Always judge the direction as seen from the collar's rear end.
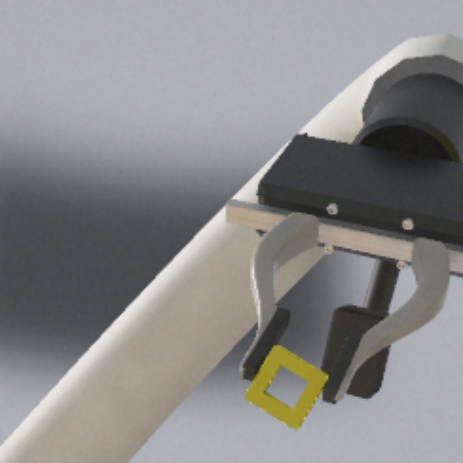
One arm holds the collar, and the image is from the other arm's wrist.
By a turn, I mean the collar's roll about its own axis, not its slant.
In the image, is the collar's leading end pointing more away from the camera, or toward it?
Toward
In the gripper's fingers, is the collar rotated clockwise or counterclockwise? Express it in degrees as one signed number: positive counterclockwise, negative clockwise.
17
